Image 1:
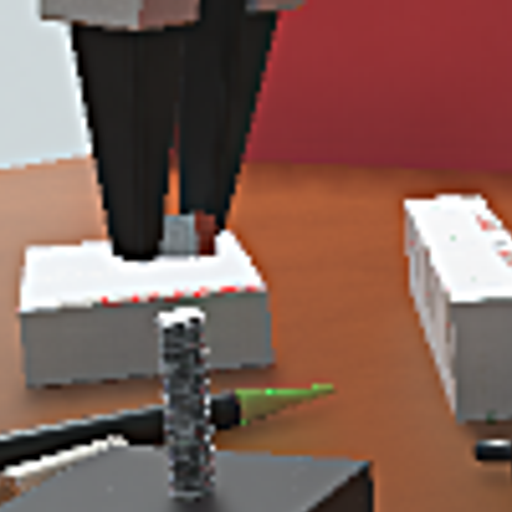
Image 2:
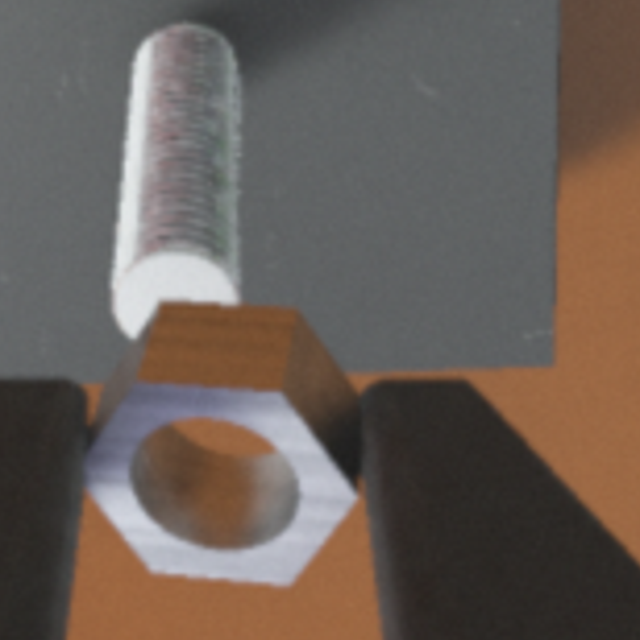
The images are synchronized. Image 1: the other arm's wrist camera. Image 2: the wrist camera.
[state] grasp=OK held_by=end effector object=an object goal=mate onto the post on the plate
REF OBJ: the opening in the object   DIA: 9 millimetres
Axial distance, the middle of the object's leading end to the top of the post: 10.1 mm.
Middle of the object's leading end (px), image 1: (172, 258)
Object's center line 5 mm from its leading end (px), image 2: (220, 459)
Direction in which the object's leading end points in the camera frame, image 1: [0.05, 1.00, 0.02]
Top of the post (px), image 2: (176, 304)
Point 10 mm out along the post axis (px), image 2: (171, 414)
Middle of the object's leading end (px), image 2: (235, 393)
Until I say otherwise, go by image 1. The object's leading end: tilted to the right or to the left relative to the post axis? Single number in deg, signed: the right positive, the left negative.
-1
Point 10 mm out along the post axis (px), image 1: (174, 254)
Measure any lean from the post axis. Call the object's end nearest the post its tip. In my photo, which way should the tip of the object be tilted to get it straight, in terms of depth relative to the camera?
Away from the camera
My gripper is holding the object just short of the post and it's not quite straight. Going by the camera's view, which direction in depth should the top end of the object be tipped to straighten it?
Toward the camera
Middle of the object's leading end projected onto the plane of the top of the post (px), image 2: (234, 284)
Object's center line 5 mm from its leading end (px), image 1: (170, 227)
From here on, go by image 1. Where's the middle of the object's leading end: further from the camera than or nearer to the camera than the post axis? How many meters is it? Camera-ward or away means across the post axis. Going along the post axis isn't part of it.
0.0038 m nearer
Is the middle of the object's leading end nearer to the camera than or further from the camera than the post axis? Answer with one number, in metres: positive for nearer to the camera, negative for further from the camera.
0.0038
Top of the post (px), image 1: (179, 315)
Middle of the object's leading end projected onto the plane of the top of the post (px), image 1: (176, 319)
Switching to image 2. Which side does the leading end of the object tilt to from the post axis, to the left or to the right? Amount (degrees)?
9° right
